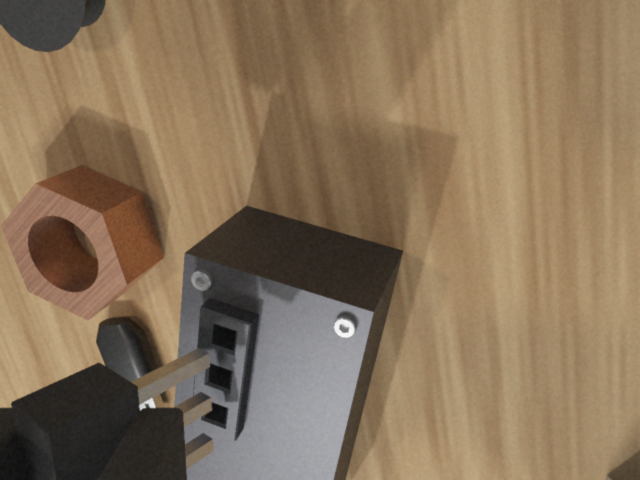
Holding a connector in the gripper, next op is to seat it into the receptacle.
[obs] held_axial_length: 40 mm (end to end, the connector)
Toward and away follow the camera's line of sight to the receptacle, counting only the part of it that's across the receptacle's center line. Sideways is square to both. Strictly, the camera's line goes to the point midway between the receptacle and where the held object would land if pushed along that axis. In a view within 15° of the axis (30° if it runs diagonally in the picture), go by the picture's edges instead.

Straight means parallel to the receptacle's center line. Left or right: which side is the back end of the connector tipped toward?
Left
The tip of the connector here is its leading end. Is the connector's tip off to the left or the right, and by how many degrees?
The right, 19°
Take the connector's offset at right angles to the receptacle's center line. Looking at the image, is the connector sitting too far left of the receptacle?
No
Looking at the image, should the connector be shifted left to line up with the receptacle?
Yes
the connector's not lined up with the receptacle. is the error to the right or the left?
to the right
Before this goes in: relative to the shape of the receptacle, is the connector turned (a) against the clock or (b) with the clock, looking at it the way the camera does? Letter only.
a
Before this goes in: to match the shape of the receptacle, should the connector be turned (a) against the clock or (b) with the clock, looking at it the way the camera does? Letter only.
b
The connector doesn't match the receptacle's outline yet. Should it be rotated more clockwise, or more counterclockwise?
It should be rotated more clockwise.
